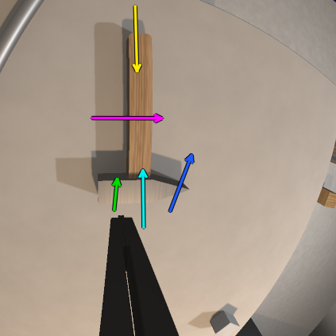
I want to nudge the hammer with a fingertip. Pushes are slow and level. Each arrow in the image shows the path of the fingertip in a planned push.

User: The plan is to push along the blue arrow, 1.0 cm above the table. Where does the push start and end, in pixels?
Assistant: From (170, 211) to (191, 155)

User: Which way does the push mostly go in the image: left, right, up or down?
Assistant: up

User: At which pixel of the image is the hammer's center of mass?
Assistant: (135, 180)

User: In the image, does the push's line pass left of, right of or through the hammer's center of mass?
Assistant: Right of it

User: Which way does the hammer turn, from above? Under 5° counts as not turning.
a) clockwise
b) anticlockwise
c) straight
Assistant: b
